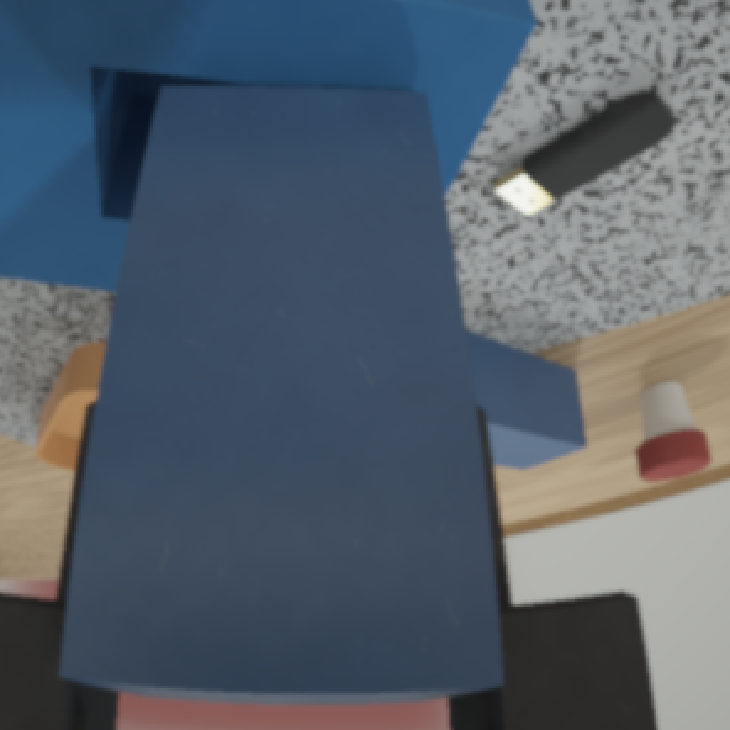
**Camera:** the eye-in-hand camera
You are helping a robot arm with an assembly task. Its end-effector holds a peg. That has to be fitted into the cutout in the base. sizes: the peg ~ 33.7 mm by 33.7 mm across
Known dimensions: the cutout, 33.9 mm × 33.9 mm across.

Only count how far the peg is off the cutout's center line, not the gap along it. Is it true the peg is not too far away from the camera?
Yes

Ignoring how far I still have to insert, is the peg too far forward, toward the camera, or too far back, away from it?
It's too far forward.

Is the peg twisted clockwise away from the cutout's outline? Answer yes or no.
No

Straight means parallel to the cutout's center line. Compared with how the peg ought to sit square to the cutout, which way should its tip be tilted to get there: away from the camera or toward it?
Toward it

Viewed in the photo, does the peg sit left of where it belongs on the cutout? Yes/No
No
